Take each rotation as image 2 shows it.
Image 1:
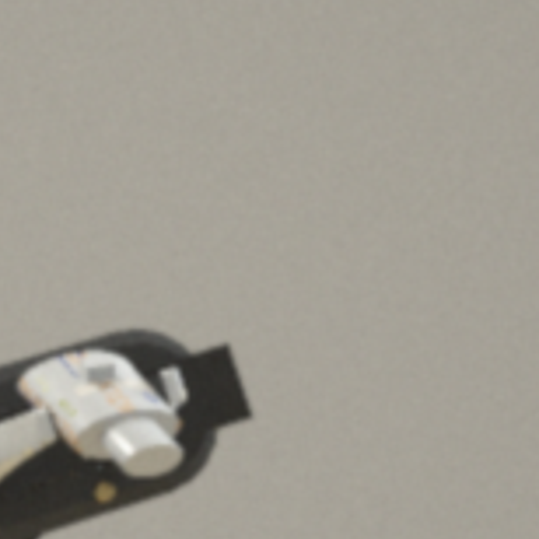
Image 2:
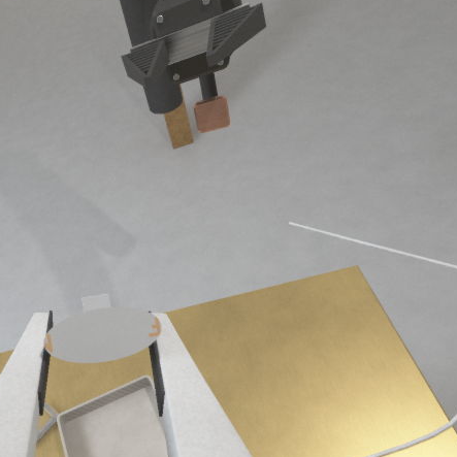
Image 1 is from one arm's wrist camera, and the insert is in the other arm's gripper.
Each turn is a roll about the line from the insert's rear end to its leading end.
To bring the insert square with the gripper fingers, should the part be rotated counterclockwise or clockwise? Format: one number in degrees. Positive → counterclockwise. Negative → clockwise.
-9.4
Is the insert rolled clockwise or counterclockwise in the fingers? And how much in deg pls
counterclockwise, 9.4°
